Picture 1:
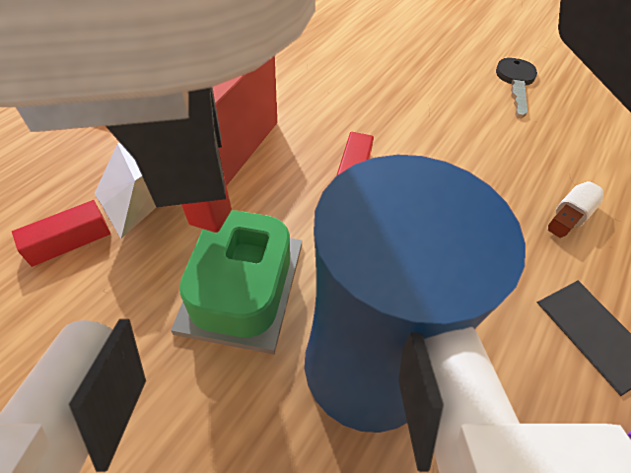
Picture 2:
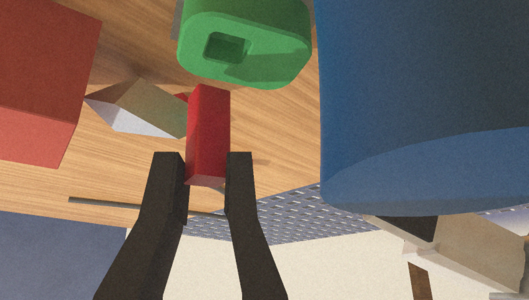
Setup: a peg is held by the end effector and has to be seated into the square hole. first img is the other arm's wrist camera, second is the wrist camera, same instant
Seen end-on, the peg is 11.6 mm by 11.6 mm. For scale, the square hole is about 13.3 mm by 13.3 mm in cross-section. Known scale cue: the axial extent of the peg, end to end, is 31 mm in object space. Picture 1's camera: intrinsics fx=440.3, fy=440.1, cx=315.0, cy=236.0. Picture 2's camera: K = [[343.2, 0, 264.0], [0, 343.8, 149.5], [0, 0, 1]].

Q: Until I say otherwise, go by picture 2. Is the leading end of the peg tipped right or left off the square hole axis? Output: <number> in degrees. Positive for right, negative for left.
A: -2

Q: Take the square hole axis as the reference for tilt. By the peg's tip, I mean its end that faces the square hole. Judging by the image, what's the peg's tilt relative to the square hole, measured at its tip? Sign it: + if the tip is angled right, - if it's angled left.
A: -2°

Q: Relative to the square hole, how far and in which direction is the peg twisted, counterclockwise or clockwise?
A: It's twisted 9° clockwise.

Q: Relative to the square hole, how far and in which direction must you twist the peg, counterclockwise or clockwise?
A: Twist it 9° counterclockwise.

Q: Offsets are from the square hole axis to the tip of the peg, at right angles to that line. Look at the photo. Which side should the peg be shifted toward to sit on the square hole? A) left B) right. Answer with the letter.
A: B

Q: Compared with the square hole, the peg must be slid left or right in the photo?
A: Right

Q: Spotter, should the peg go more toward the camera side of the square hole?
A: Yes

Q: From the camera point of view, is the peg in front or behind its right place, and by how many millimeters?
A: Behind, 12.2 mm

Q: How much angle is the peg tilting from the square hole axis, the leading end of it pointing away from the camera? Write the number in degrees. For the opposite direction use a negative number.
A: -1

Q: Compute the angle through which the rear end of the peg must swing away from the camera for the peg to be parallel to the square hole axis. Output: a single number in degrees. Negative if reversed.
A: -1

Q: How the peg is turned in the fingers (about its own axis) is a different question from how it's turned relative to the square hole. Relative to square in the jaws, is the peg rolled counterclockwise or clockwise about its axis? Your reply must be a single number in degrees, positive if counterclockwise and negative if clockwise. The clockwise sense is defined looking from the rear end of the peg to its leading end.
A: -30
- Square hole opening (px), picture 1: [247, 244]
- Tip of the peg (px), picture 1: [210, 215]
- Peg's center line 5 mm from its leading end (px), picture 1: [207, 206]
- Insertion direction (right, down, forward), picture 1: [-0.04, 0.60, 0.80]
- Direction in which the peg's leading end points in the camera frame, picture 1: [-0.01, 0.57, 0.82]
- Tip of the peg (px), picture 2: [209, 95]
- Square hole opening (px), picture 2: [227, 50]
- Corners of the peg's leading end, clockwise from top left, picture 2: [198, 82], [231, 91], [218, 106], [187, 99]
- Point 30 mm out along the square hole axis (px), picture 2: [223, 133]
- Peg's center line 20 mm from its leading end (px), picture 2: [207, 149]
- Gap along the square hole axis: 9.9 mm
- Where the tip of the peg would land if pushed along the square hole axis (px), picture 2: [210, 71]
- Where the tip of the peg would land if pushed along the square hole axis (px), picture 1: [214, 233]
